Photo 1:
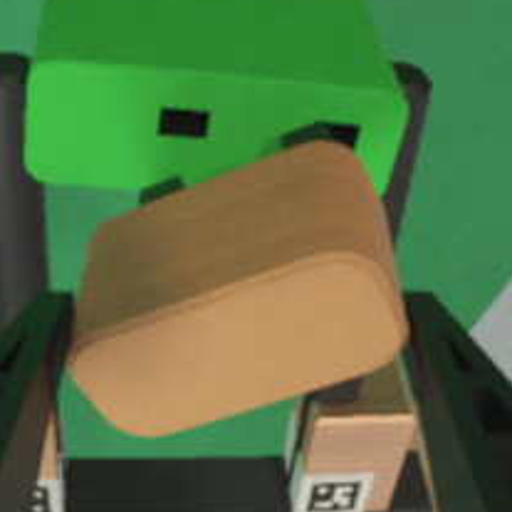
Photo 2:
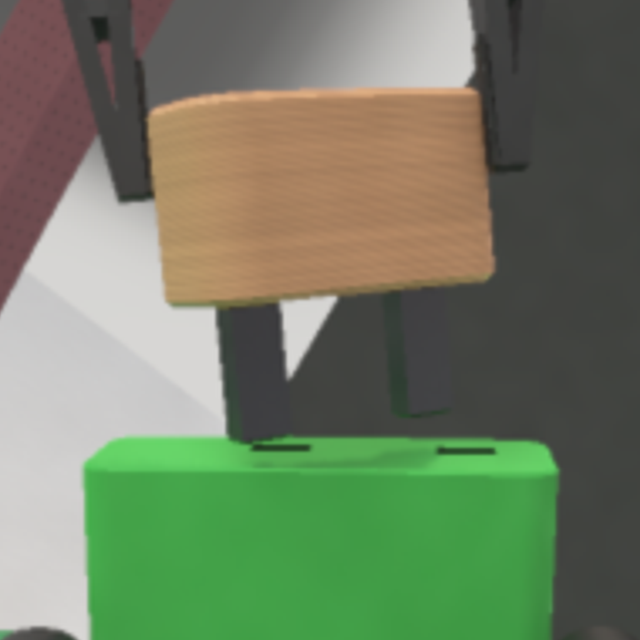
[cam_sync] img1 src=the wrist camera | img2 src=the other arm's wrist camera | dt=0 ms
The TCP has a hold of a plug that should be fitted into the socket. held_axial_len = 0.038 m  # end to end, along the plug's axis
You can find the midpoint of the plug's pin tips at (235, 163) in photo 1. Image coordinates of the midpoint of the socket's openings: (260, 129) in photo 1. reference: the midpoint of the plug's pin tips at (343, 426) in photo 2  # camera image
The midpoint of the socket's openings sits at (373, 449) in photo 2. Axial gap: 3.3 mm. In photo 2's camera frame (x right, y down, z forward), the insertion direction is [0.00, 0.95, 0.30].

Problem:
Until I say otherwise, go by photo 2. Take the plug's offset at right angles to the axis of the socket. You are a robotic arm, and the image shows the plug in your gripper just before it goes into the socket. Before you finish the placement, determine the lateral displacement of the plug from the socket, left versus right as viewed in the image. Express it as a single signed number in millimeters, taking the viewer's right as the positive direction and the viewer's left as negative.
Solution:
-3.5 mm
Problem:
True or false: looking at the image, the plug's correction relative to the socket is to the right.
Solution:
True
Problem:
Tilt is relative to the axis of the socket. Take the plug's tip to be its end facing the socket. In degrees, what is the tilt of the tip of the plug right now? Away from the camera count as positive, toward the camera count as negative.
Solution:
-2°
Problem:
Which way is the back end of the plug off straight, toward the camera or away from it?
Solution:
Away from the camera, by 2°.
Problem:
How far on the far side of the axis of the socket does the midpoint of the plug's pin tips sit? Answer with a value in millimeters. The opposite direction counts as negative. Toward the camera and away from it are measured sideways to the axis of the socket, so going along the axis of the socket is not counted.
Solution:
-3.8
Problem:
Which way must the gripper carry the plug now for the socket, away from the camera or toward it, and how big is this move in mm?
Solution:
Away from the camera, 3.8 mm.
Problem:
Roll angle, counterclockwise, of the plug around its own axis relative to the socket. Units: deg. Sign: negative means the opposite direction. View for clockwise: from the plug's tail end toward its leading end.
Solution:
+34
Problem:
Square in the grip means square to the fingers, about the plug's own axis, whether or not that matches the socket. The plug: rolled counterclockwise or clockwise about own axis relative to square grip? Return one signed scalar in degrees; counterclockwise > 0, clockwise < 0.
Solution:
+25
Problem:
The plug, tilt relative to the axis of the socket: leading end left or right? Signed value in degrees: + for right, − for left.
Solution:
+5
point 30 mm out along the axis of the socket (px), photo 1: (285, 272)
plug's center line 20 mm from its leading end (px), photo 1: (235, 253)
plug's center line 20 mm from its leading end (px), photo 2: (329, 255)
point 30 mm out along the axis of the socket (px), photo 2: (374, 196)
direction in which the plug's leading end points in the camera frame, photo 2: [0.09, 0.96, 0.27]
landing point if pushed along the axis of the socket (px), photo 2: (343, 454)
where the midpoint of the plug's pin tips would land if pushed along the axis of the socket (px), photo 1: (233, 150)
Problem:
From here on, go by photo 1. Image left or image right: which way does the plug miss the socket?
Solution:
Image left
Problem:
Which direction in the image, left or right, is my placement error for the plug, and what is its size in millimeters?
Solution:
Left, 4.3 mm
